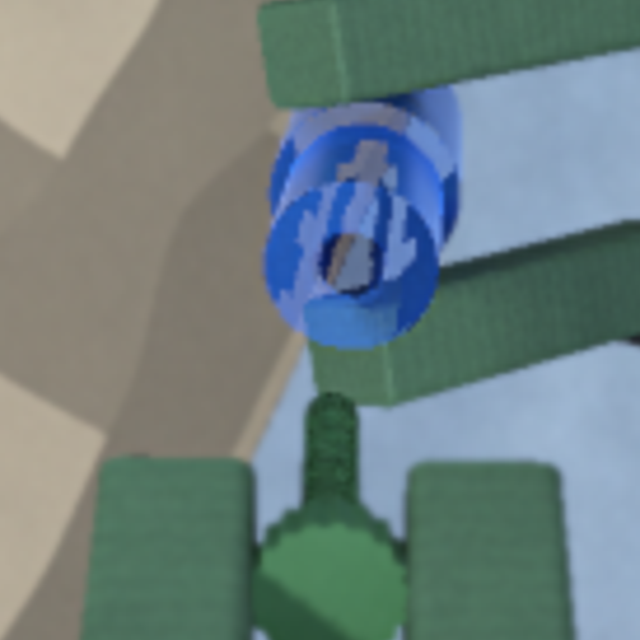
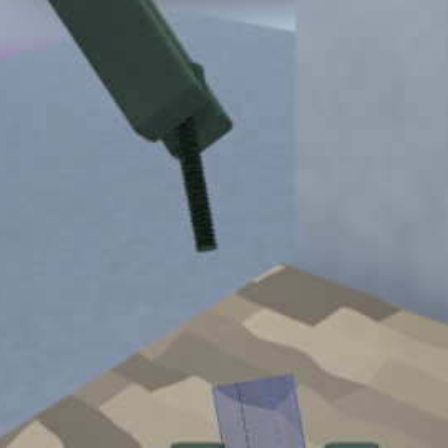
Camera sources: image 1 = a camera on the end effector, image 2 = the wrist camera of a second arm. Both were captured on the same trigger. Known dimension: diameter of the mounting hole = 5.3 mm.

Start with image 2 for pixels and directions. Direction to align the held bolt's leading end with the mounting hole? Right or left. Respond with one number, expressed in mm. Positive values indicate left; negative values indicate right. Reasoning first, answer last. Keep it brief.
Tip at (207, 250), mounting hole at (252, 380)
Gap along the axis ≈ 23.2 mm
Pushed straight in, it lands at (230, 384)
Its miss has a component of 21.9 px left
Scale that way ≈ 5.82 px/mm
Offset = 21.9 / 5.82 = 3.8 mm
Answer: -3.8

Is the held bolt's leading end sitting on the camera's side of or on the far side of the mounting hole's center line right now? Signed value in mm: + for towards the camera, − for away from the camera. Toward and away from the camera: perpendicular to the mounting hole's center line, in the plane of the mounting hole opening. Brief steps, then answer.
Image 2: tip at (207, 250), mounting hole at (252, 380)
Image 1: tip at (331, 415), mounting hole at (351, 266)
Let g be the gap along the axis, d the offset away from image 2's camera, and s the offset to the right in image 2
s ≈ -3.8 mm
In image 2 it looks 23.2 mm out along the axis: 1.0 g = 23.2
In image 1 it looks 0.6 mm across the axis (right is positive): -0.93 d - 0.38 s = 0.6
Solving: g = 23.2 mm, d = 0.9 mm
Answer: -0.9

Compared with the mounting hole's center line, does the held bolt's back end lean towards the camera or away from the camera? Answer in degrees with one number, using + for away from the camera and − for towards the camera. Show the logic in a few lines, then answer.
Tip at (207, 250)
20 mm back along its center line: (185, 131)
If it were straight, that would be at (186, 133)
The difference has a component of 2.4 px towards the camera
At about 1.95 px/mm, that's 2.4 / 1.95 = 1.2 mm
Its back end leans asin(1.2 / 20) = 3° that way, so its tip points away from the camera
Answer: -3

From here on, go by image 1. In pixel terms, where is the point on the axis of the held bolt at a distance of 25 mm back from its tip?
(329, 563)

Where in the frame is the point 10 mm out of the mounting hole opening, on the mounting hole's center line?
(343, 306)

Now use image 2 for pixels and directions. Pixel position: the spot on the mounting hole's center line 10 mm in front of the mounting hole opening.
(242, 322)

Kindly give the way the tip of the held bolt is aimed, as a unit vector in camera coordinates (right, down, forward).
[0.17, 0.98, 0.11]

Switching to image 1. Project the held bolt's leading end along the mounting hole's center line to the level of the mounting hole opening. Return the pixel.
(350, 311)

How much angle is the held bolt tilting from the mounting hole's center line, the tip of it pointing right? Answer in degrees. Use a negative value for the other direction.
-3

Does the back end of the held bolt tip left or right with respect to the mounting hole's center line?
Right
